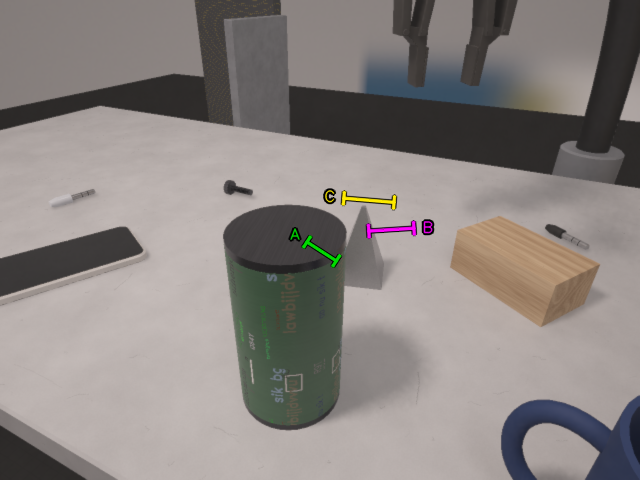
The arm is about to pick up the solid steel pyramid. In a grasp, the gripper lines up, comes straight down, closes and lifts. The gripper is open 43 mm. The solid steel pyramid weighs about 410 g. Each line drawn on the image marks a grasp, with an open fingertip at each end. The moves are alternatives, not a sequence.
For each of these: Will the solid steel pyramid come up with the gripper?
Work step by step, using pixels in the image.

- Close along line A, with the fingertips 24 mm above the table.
Open fingertips: (306, 241) and (336, 260)
Way in: a finger hits the solid steel pyramid at (347, 245).
Answer: No

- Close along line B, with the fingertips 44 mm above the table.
Open fingertips: (368, 231) and (413, 228)
Way in: a finger hits the solid steel pyramid at (366, 205).
Answer: No
